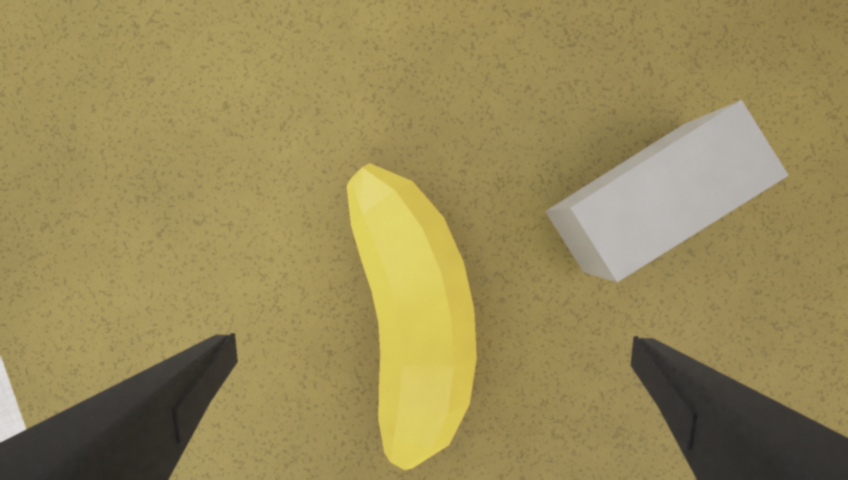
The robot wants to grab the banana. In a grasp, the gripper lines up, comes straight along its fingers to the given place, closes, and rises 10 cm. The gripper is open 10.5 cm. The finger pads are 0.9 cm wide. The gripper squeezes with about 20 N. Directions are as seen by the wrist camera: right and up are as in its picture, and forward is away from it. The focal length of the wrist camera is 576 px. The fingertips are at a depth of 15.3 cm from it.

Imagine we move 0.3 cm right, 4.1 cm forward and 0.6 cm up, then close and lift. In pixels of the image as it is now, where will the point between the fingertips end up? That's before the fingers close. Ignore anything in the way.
(441, 307)

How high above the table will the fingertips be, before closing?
1.1 cm

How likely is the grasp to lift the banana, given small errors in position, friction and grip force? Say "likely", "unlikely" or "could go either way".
likely

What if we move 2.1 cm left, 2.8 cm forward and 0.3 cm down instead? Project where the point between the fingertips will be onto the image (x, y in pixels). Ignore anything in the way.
(365, 342)

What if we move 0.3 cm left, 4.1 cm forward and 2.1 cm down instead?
(421, 386)
